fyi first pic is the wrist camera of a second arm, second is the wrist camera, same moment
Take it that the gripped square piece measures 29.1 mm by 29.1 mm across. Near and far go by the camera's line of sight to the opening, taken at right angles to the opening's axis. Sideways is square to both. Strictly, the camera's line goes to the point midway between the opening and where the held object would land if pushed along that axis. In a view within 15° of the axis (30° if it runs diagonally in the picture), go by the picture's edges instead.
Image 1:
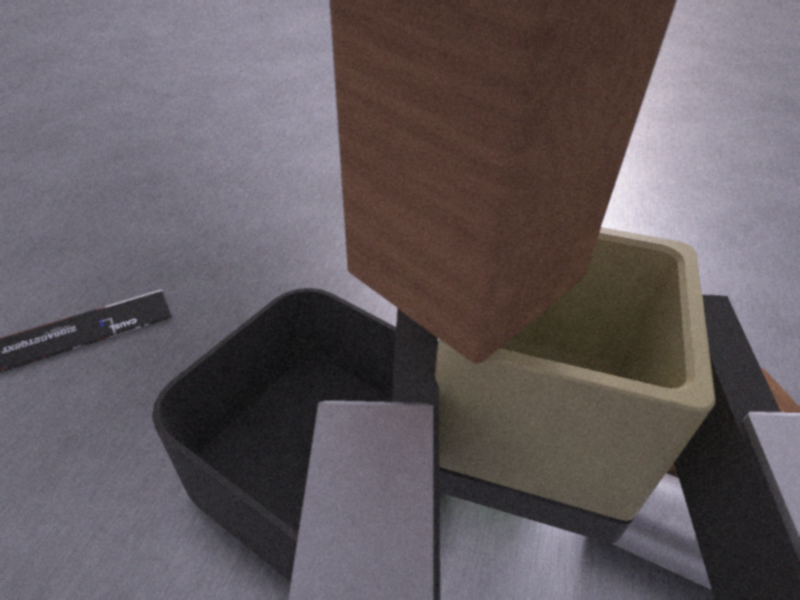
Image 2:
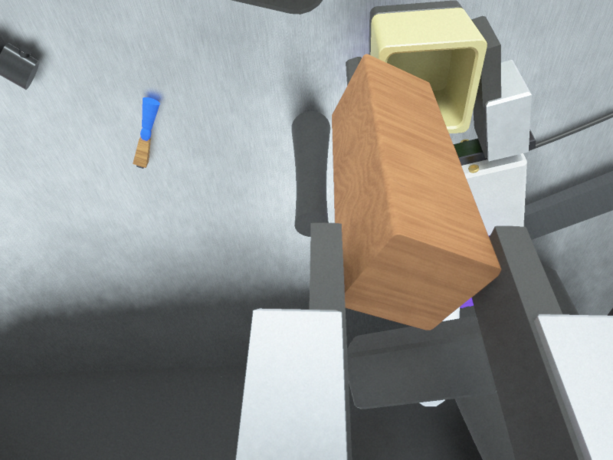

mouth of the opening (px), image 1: (579, 289)
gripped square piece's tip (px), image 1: (466, 271)
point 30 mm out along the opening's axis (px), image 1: (637, 113)
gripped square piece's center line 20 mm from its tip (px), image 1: (480, 164)
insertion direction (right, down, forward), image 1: [-0.02, 0.72, 0.69]
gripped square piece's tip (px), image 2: (379, 101)
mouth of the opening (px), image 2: (427, 93)
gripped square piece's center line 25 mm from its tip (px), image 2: (385, 136)
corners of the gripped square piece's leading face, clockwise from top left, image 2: (364, 52), (431, 83), (391, 142), (330, 117)
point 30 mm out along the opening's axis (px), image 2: (442, 135)
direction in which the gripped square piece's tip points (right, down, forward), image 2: [0.03, -0.71, 0.70]
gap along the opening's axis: 0.4 mm
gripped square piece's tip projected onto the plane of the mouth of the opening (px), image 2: (379, 100)
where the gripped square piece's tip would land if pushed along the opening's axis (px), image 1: (466, 273)

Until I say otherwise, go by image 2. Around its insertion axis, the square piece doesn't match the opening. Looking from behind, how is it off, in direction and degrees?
Clockwise by 28°

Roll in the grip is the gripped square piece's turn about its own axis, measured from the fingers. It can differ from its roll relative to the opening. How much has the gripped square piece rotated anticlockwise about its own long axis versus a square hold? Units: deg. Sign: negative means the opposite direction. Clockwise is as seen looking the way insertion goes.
-23

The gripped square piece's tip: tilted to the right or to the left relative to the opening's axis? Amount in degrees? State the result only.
0 degrees

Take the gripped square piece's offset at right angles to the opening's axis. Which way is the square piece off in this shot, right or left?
It's off to the left.

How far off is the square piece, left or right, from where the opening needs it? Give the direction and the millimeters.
18.2 mm left

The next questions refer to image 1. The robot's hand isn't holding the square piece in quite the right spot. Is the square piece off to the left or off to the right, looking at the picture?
It's off to the left.
